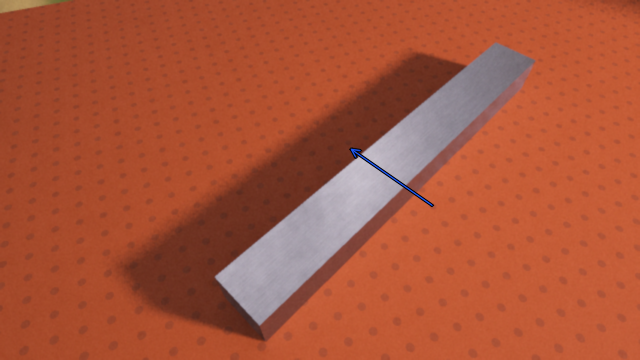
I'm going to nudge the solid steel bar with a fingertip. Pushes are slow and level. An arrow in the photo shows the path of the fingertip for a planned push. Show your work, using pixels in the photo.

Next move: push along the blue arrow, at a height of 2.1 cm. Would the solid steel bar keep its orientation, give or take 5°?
Center of mass: (405, 159)
Path: (432, 205) to (351, 149)
Looking along the push, its line passes 2.3 cm left of the center of mass.
Pushing on the left turns it clockwise.
Answer: No
